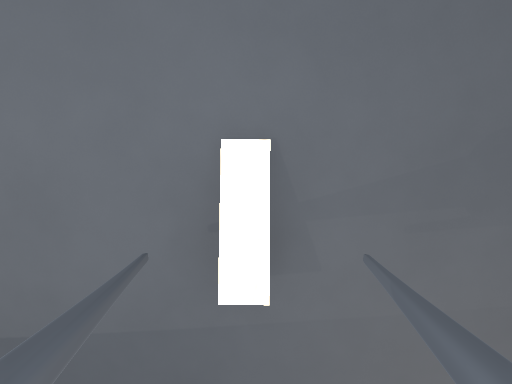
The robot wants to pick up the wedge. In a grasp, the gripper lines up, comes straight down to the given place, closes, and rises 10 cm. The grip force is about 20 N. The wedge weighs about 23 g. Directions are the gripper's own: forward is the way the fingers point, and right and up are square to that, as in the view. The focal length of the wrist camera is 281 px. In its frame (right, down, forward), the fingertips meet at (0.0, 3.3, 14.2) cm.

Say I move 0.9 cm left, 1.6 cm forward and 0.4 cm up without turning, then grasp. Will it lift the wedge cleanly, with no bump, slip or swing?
Yes.

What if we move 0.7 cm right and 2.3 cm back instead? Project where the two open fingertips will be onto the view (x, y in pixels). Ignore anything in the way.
(144, 281) and (399, 282)

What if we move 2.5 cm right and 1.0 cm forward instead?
(200, 248) and (401, 249)

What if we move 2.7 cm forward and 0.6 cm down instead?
(165, 246) and (346, 247)
